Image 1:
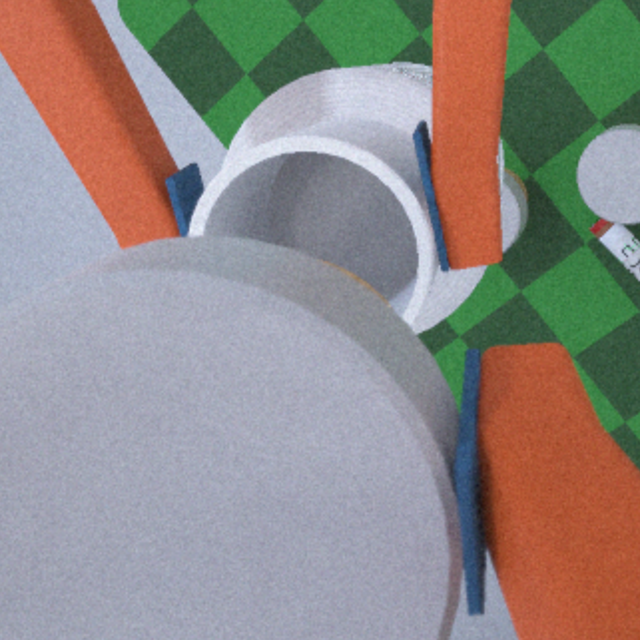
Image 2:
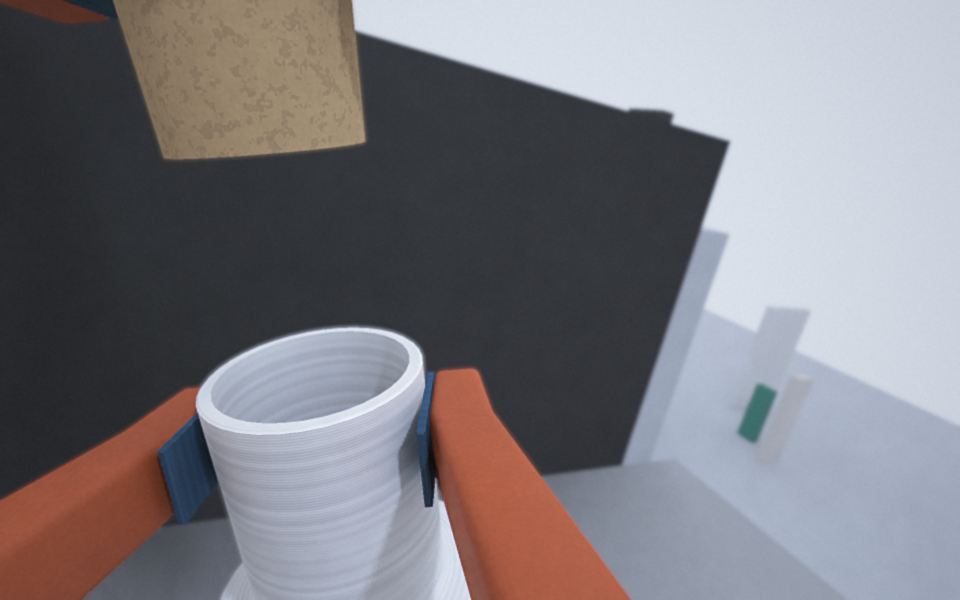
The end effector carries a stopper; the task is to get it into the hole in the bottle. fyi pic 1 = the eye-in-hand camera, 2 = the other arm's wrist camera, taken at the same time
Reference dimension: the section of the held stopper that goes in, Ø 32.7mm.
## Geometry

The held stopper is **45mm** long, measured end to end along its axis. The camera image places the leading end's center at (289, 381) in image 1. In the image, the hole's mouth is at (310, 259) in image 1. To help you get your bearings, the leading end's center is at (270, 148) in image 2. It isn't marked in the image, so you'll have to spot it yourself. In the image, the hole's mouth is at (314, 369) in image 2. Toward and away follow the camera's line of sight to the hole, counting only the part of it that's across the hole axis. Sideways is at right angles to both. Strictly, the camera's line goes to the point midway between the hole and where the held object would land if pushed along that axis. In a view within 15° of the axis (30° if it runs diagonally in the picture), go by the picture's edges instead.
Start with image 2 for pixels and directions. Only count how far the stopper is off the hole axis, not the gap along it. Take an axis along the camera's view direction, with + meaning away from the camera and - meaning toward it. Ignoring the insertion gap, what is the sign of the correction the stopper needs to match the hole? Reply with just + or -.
-
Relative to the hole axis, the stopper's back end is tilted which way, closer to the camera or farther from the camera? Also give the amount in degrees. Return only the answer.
0.0°
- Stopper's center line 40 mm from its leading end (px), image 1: (184, 534)
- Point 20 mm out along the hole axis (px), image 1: (281, 289)
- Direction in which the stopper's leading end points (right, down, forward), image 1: [-0.02, -0.18, 0.98]
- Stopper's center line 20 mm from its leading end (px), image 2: (242, 10)
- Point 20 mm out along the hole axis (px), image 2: (292, 259)
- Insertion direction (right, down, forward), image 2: [0.06, 0.93, 0.36]
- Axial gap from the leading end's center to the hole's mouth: 36.8 mm
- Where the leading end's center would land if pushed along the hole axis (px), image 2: (310, 350)
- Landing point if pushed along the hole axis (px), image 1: (340, 306)
